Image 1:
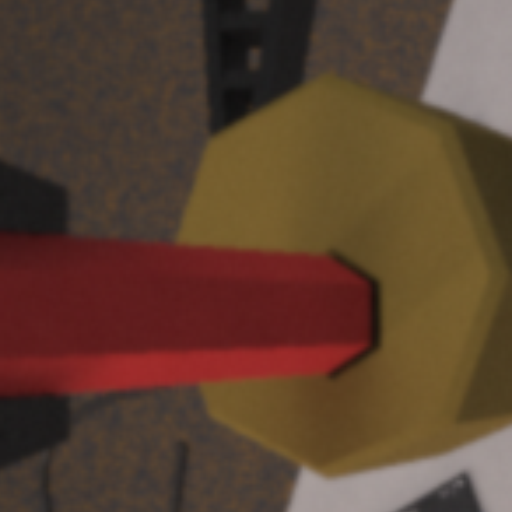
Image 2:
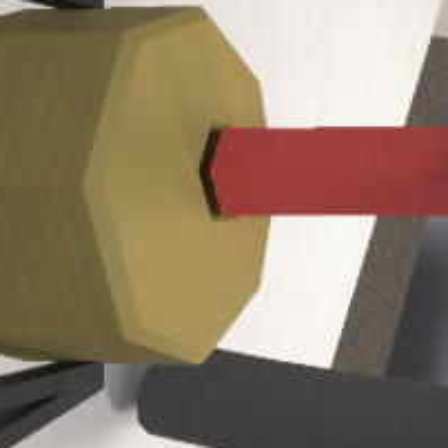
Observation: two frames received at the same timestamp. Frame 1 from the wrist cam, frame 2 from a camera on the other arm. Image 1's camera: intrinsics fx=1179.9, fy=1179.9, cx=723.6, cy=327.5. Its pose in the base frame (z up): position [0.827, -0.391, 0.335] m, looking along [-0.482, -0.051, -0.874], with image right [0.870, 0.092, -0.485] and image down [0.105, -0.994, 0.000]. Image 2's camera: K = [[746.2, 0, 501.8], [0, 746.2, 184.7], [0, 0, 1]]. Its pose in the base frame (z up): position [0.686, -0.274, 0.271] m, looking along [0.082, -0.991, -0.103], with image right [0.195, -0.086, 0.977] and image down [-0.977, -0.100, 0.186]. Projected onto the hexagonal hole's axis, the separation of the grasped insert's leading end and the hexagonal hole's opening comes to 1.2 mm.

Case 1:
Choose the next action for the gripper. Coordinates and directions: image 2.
It's lined up and straight, so slide it straight in.
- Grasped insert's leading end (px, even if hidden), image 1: (327, 314)
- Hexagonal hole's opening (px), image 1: (332, 314)
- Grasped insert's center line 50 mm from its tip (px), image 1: (38, 314)
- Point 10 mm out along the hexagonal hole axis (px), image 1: (288, 314)
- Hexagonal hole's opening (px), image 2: (225, 172)
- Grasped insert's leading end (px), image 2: (231, 172)
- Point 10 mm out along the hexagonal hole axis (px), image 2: (279, 172)
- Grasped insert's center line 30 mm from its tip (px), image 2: (395, 171)
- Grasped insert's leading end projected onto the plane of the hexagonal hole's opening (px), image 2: (225, 172)
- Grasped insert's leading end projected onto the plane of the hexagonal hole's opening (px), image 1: (332, 314)
